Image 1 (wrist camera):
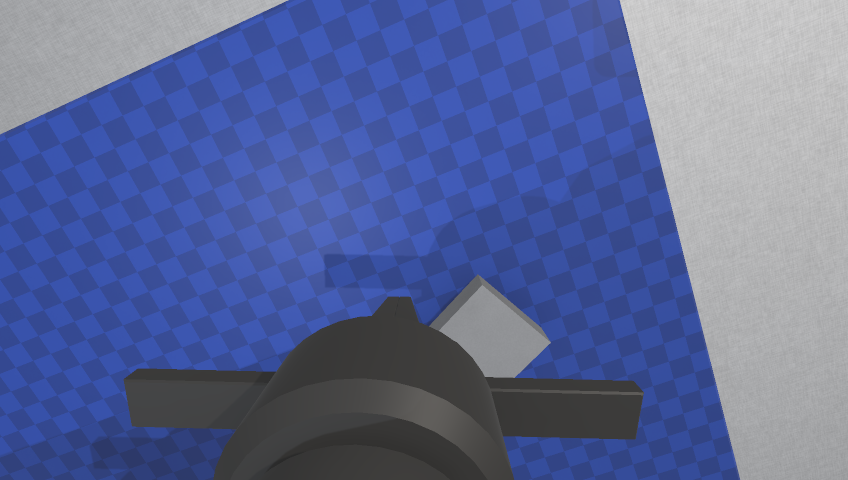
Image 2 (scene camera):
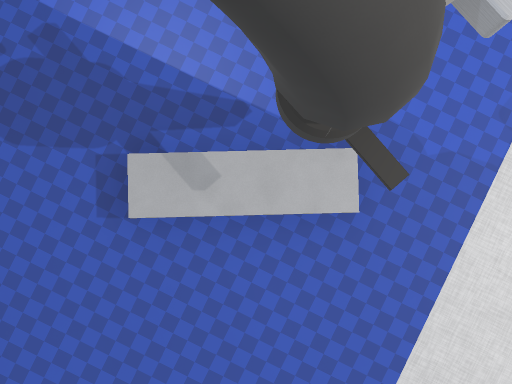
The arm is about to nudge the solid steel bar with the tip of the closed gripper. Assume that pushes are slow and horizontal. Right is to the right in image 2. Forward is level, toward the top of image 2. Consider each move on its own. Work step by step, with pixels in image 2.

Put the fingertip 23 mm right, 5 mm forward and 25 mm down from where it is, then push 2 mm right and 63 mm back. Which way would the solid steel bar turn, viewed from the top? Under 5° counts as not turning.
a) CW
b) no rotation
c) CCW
Center of mass: (243, 183)
Path: (346, 109) to (349, 200)
Looking along the push, its line passes 73 mm left of the center of mass.
Pushing on the left turns it clockwise.
Answer: a

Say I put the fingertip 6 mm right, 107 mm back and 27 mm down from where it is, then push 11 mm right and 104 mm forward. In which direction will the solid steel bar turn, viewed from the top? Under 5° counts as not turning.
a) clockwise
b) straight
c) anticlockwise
Center of mass: (243, 183)
Path: (321, 271) to (337, 120)
Looking along the push, its line passes 60 mm right of the center of mass.
Pushing on the right turns it counterclockwise.
Answer: c

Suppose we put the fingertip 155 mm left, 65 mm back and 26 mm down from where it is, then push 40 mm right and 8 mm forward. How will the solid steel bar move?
Center of mass: (243, 183)
Path: (88, 210) to (147, 198)
Looking along the push, its line passes 4 mm left of the center of mass.
That leaves almost no lever to turn it.
Answer: It slides along with almost no turn.
